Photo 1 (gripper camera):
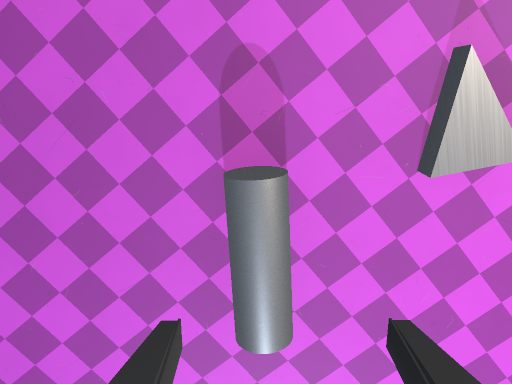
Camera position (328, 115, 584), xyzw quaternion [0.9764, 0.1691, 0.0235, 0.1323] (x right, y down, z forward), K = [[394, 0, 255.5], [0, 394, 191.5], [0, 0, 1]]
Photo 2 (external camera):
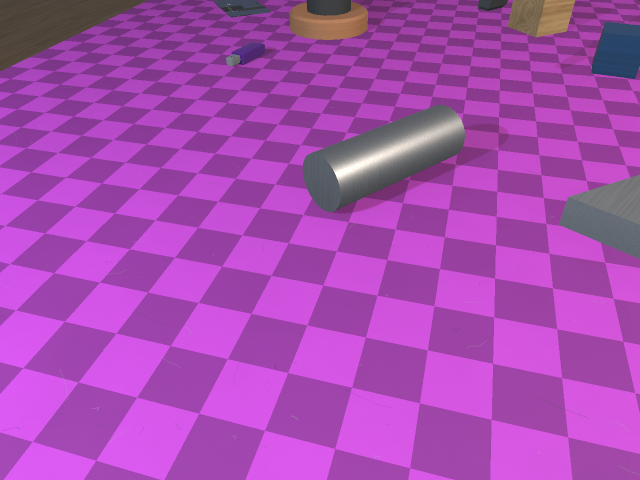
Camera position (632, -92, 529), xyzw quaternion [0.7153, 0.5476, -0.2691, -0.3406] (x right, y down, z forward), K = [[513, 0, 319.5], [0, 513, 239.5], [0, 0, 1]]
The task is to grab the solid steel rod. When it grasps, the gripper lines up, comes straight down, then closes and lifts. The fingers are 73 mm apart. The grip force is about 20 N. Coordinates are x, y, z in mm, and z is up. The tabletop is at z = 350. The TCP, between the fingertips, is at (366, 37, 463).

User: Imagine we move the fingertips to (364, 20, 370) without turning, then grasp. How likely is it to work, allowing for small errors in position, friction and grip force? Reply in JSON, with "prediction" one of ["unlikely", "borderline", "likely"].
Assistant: {"prediction": "borderline"}
